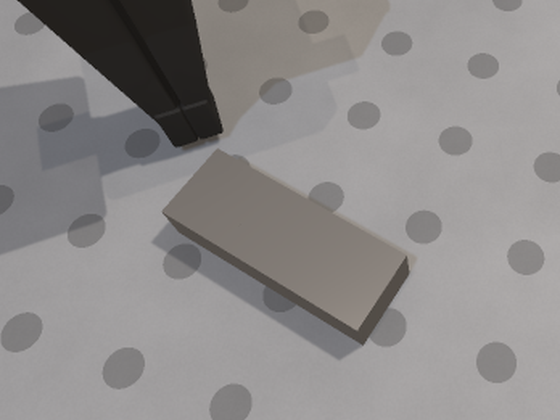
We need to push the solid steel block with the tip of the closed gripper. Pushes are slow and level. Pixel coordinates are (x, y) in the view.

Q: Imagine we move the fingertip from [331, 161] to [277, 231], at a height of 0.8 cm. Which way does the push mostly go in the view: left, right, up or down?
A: down

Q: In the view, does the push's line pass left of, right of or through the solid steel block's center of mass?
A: Left of it

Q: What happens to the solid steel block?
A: It slides, and turns counterclockwise by about 25° (seen from above).
